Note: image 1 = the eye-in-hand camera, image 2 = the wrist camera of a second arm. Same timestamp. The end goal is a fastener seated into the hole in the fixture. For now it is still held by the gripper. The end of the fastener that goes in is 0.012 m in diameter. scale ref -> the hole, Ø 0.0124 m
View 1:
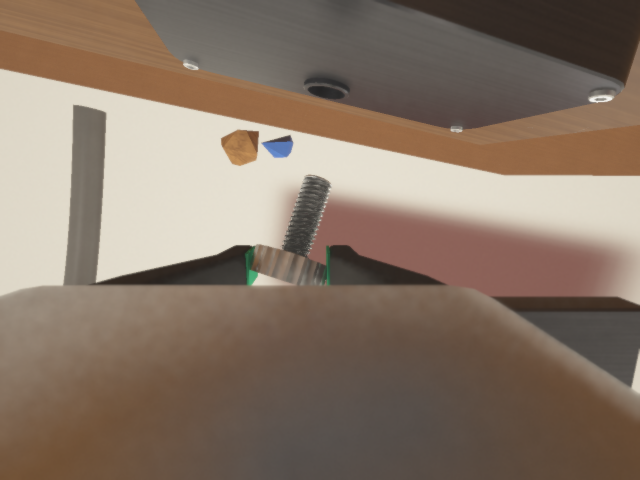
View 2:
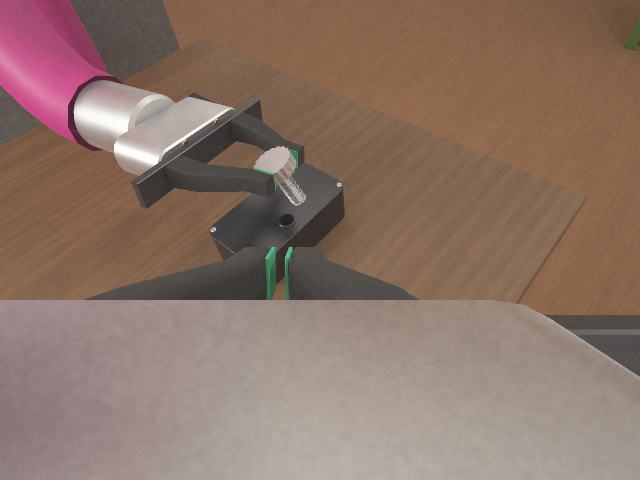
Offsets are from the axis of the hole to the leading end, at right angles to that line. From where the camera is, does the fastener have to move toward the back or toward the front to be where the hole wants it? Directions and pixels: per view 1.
front
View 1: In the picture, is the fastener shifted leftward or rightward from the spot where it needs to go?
It's shifted rightward.
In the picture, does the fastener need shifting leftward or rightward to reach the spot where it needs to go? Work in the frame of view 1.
It needs shifting leftward.
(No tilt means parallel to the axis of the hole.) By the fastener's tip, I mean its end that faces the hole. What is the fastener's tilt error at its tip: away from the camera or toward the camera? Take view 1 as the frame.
The tip is off by 18° away from the camera.
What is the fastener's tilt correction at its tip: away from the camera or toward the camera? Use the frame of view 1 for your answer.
The tip needs 18° toward the camera.
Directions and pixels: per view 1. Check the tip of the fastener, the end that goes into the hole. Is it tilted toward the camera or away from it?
Away from it
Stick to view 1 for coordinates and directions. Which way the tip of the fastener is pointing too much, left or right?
It points too much to the right.
